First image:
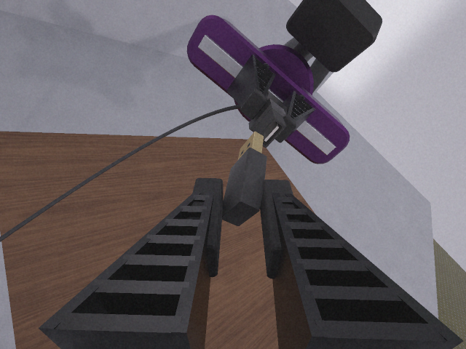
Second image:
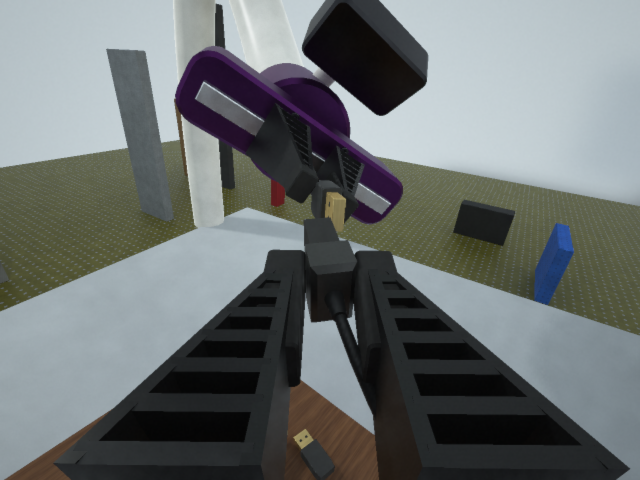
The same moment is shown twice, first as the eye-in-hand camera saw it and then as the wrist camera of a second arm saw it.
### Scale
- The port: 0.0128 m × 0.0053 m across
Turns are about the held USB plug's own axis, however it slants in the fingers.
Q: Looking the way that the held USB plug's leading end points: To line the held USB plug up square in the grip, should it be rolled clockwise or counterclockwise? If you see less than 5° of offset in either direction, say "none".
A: Counterclockwise

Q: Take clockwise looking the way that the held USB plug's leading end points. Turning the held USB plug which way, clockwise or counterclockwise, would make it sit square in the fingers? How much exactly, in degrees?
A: Counterclockwise, 28.5°

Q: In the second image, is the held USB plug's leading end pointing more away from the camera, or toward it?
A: Toward

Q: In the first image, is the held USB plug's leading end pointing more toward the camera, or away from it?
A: Away
